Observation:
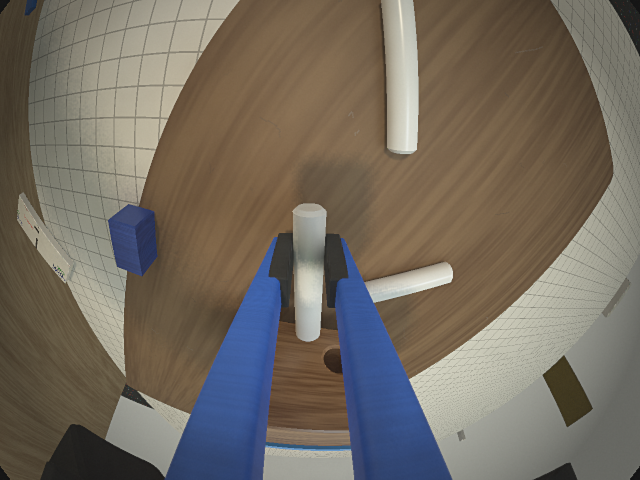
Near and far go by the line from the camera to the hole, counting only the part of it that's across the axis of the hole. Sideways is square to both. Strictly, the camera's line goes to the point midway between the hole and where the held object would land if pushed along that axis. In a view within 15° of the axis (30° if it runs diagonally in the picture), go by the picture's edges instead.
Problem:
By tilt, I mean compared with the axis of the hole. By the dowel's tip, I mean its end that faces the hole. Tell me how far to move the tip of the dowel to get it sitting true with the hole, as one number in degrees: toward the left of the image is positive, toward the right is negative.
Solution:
15°

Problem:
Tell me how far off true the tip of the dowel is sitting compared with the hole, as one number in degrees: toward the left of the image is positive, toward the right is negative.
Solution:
-15°

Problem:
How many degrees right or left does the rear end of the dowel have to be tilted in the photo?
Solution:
15° right.

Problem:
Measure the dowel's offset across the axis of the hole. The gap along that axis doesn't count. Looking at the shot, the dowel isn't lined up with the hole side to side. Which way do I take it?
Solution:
Right

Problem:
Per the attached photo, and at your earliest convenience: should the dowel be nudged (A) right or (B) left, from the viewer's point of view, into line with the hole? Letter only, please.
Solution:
A

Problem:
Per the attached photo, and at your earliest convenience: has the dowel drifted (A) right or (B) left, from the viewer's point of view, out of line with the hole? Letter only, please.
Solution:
B
